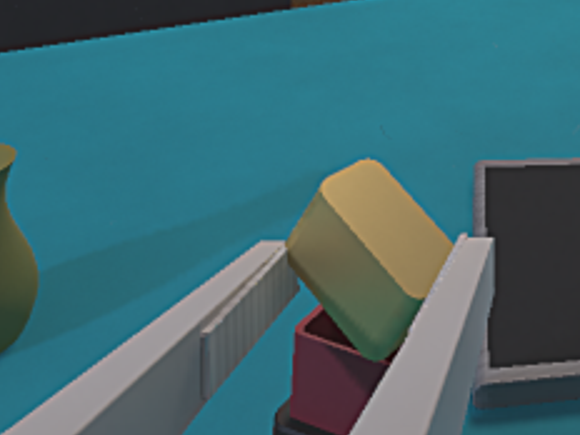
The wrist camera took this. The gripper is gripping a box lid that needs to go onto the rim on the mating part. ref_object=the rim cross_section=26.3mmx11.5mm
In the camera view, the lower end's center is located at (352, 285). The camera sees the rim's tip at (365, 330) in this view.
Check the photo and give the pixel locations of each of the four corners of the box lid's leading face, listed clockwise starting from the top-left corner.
(273, 248), (334, 213), (427, 322), (372, 370)
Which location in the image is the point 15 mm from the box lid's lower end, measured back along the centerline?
(387, 233)
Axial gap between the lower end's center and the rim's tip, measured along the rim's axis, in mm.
12.2 mm
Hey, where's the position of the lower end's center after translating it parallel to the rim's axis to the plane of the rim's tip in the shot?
(348, 342)
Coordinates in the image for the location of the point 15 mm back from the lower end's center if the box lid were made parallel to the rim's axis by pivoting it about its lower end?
(357, 215)
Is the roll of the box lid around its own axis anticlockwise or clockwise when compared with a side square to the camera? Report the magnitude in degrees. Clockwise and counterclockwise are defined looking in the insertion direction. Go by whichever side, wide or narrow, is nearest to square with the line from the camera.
clockwise, 19°
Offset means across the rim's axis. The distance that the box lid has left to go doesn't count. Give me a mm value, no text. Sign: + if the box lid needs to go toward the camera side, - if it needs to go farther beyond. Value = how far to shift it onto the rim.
-2.6
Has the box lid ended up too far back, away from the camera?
No
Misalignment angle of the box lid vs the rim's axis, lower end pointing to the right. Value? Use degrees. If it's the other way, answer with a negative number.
-22
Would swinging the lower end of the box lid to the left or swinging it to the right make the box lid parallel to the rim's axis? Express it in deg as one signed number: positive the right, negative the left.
22
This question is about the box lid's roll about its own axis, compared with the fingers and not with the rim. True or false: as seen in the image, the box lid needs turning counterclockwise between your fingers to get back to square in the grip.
True
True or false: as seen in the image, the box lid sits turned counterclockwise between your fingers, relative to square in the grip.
False
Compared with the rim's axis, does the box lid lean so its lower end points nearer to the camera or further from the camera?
further
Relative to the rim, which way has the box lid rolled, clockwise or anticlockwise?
clockwise
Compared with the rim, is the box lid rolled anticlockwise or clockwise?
clockwise
